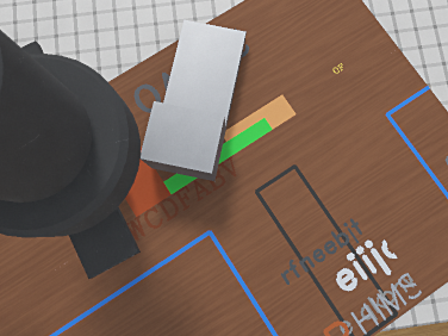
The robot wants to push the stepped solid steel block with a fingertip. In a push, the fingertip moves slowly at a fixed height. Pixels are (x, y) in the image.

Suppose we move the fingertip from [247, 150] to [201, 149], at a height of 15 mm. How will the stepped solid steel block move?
It slides, and turns clockwise by about 20° (seen from above).

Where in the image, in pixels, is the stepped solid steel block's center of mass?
[193, 115]

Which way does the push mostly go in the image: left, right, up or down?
left
